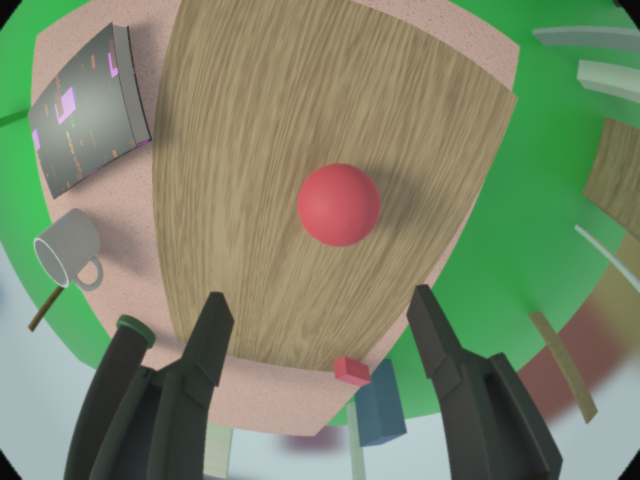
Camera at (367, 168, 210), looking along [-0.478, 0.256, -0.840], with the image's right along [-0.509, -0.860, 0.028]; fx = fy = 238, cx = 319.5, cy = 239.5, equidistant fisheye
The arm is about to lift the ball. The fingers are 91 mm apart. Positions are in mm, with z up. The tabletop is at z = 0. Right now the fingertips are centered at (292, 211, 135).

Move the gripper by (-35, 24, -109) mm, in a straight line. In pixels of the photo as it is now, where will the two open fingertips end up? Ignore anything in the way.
(266, 250) and (361, 247)

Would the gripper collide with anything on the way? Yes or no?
No

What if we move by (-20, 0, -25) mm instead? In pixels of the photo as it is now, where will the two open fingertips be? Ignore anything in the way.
(261, 295) and (406, 288)

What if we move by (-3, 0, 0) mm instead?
(234, 311) and (412, 304)

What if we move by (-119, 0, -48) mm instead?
(334, 340) and (425, 330)

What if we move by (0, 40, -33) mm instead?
(202, 289) and (335, 288)

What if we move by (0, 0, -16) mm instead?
(236, 285) and (401, 279)

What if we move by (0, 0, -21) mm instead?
(238, 279) and (399, 273)

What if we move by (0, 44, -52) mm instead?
(208, 272) and (329, 270)

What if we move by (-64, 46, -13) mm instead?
(252, 360) and (369, 357)
